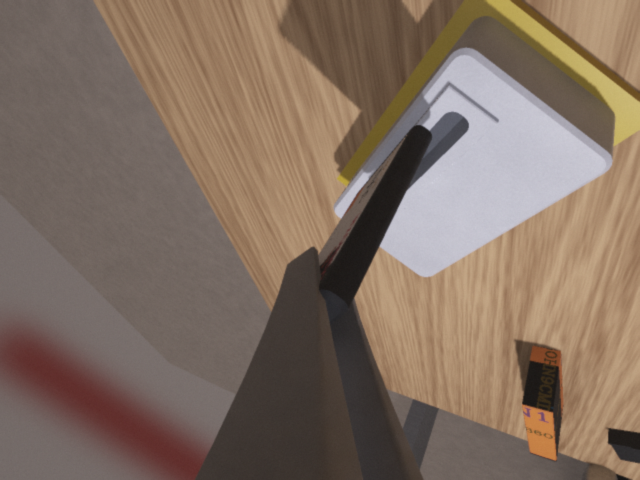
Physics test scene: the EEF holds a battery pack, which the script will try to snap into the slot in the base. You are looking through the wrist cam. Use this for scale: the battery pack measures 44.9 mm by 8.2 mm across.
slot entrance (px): (422, 157)
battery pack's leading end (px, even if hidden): (391, 168)
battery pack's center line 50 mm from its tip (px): (342, 254)
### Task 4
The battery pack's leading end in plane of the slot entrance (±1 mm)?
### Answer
no
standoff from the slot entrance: 10.3 mm
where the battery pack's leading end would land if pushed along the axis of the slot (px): (400, 153)
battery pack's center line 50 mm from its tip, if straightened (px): (334, 261)
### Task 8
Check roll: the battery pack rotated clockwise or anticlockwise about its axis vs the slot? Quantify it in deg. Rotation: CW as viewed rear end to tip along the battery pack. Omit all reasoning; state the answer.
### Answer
0°
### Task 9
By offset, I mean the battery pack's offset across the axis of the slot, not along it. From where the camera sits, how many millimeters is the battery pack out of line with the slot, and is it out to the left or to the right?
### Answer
8.5 mm, to the left
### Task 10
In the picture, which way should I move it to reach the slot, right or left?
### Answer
right
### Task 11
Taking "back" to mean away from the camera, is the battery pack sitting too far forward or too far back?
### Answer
too far back
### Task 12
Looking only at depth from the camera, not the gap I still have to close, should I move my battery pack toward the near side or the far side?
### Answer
Toward the near side.
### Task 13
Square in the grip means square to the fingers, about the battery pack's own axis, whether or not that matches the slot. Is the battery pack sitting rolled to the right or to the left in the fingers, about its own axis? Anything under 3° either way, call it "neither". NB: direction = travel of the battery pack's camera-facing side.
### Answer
left
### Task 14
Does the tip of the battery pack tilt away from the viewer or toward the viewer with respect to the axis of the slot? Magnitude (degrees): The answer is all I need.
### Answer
away, 6°
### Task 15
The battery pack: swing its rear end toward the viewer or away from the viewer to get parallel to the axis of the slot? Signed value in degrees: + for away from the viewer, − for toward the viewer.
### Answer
6
